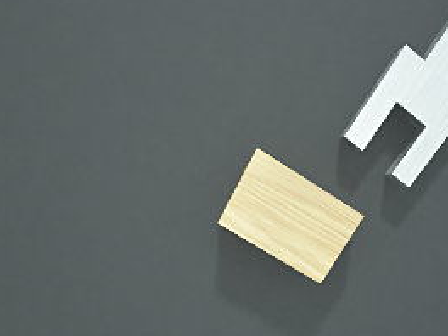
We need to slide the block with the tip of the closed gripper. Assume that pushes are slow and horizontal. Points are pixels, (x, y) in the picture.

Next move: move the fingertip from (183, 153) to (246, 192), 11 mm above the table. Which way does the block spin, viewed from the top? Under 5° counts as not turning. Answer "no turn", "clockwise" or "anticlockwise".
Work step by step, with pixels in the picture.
In the picture, it goes mostly right.
The center of mass is at (288, 218).
The push's line passes through the center of mass.
Pushing right, through the center of mass, slides it with almost no turn.
Answer: no turn
